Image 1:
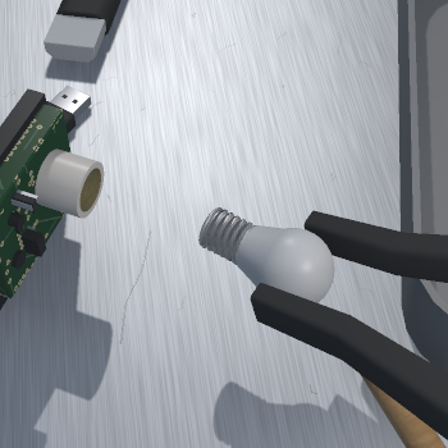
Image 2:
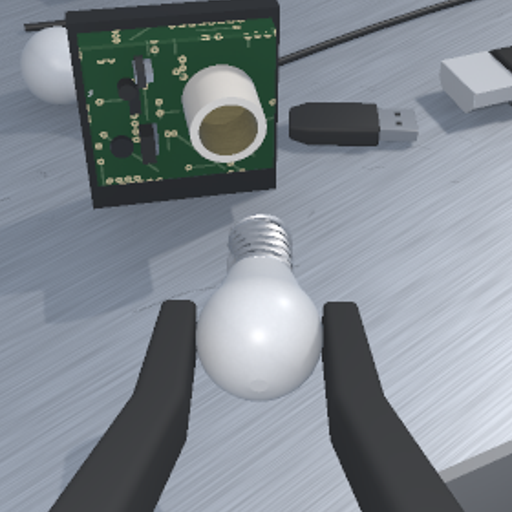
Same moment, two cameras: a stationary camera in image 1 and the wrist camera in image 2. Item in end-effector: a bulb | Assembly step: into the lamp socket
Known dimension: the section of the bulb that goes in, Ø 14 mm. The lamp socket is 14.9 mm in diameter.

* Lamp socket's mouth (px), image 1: [90, 190]
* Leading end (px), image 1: [210, 226]
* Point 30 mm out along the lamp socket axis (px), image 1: [175, 217]
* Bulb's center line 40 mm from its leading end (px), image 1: [324, 285]
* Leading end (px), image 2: [260, 237]
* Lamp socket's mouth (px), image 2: [228, 130]
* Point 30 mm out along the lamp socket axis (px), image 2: [250, 206]
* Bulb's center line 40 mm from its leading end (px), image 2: [259, 378]
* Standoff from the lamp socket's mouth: 42 mm
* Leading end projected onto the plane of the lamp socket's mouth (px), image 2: [228, 128]
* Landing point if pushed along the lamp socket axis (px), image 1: [90, 188]

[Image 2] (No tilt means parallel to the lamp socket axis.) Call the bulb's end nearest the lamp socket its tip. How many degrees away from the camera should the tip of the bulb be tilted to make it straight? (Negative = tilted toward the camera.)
-3°

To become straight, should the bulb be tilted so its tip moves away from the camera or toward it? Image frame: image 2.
It should be tilted so its tip moves toward the camera.

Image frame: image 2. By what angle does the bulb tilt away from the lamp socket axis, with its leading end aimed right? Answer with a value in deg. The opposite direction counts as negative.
11

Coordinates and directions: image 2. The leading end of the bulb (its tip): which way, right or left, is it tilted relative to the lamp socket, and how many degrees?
Right, 11°
